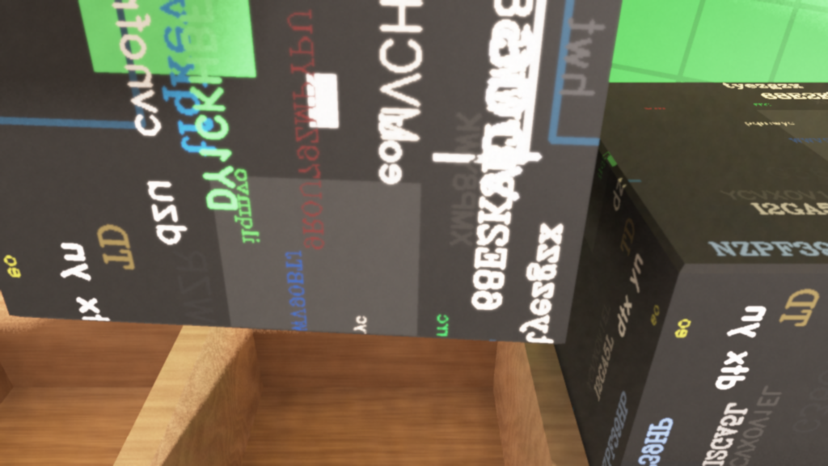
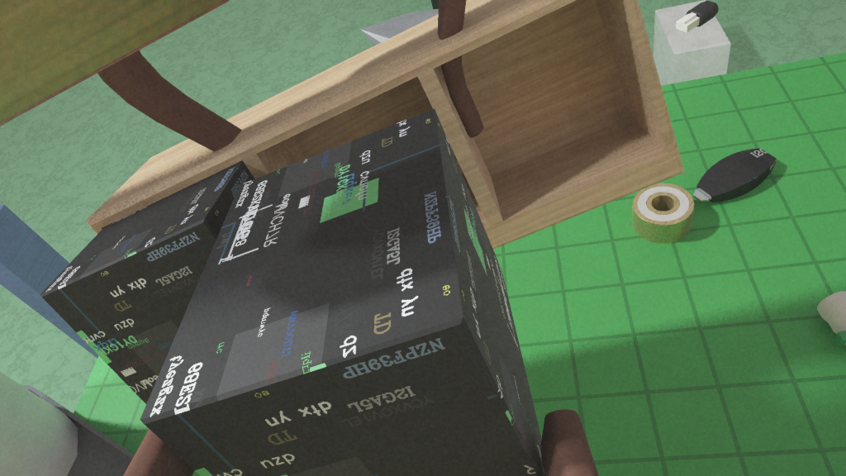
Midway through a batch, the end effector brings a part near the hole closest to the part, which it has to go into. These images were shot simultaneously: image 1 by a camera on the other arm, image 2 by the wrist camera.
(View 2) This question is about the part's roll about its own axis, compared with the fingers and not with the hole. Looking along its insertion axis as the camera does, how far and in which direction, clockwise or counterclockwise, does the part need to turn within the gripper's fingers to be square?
It needs to turn 23° clockwise in the fingers.

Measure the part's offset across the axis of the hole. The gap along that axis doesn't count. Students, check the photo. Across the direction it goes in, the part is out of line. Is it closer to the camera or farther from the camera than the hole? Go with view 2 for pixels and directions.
Closer

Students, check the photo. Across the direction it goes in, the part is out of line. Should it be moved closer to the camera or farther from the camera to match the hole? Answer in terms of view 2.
Farther

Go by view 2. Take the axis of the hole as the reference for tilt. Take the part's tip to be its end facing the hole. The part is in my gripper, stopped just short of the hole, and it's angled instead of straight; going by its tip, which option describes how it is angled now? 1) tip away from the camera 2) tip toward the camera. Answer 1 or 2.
2

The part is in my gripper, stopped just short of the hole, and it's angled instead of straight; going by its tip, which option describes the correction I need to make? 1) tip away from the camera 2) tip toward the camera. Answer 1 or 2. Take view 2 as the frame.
1

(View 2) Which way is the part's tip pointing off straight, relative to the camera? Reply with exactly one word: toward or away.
toward

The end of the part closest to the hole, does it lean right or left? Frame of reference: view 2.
It leans left.

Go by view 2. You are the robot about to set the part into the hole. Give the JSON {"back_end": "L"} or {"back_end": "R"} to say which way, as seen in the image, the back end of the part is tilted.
{"back_end": "R"}

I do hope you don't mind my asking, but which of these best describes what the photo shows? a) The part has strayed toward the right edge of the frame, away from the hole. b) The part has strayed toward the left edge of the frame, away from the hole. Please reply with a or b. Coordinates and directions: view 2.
a

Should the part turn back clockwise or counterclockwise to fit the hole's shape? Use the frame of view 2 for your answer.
counterclockwise

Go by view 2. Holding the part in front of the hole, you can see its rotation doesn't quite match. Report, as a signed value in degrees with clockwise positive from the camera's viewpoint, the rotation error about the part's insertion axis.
+3 degrees

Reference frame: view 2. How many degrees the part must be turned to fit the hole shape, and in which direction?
3° counterclockwise
